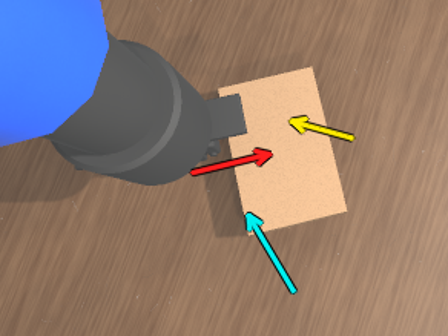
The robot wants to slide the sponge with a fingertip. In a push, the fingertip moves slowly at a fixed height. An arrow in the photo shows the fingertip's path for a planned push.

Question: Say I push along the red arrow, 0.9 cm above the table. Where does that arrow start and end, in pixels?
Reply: From [192, 172] to [269, 154]

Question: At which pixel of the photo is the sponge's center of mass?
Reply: [283, 151]

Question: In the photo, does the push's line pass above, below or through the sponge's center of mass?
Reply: Through it

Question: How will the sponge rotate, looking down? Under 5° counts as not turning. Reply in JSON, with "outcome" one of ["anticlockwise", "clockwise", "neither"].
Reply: {"outcome": "neither"}
